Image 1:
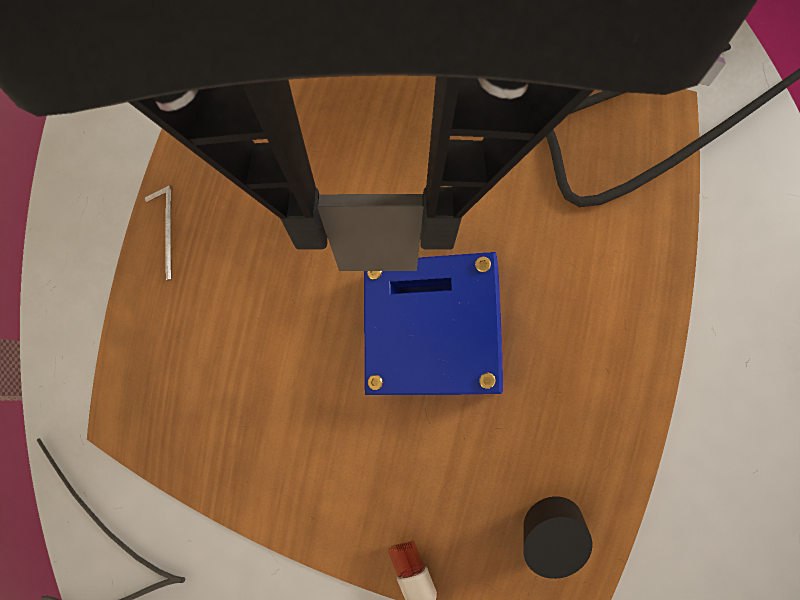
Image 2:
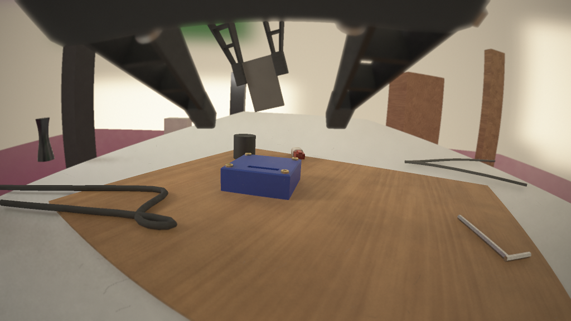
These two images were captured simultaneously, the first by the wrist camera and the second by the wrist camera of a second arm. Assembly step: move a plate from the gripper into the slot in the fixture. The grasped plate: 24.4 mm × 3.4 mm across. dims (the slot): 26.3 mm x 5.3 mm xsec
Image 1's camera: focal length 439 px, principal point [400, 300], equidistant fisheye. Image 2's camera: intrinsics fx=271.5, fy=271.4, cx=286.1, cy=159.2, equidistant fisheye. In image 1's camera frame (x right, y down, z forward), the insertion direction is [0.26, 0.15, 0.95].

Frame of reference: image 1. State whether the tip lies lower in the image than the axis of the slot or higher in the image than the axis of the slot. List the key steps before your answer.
Tip at [377, 266], slot at [420, 285]
Gap along the axis ≈ 48.2 mm
Pushed straight in, it lands at [413, 291]
Its miss has a component of 5.4 px toward the bottom of the picture
Scale that way ≈ 2.35 px/mm
Offset = 5.4 / 2.35 = 2.3 mm
So: Lower

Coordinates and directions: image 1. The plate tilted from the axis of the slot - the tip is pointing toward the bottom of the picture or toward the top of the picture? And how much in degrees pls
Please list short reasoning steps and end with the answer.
Tip at [377, 266]
30 mm back along its center line: [372, 222]
If it were straight, that would be at [341, 239]
The difference has a component of 16.7 px toward the top of the picture
At about 3.76 px/mm, that's 16.7 / 3.76 = 4.4 mm
Its rear end leans asin(4.4 / 30) = 8° that way, so its tip points toward the bottom of the picture
So: 8° down

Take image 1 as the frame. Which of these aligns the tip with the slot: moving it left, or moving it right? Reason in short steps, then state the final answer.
Tip at [377, 266], slot at [420, 285]
Gap along the axis ≈ 48.2 mm
Pushed straight in, it lands at [413, 291]
Its miss has a component of 6.7 px left
Scale that way ≈ 2.33 px/mm
Offset = 6.7 / 2.33 = 2.9 mm
So: Right

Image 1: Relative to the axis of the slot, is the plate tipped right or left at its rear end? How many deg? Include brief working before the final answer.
Tip at [377, 266]
30 mm back along its center line: [372, 222]
If it were straight, that would be at [341, 239]
The difference has a component of 29.3 px right
At about 3.72 px/mm, that's 29.3 / 3.72 = 7.9 mm
Its rear end leans asin(7.9 / 30) = 15° that way, so its tip points left
So: 15° right
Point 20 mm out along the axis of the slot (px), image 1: [408, 276]
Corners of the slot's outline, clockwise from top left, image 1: [389, 281], [450, 277], [451, 290], [390, 293]
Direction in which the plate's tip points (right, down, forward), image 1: [0.00, 0.30, 0.95]
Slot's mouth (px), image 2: [262, 167]
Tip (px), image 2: [269, 108]
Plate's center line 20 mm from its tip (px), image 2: [263, 84]
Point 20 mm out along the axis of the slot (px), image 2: [263, 143]
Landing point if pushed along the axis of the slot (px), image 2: [267, 167]

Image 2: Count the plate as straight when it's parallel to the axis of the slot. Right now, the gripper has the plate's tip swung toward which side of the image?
Right

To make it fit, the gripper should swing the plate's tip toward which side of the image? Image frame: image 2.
Left
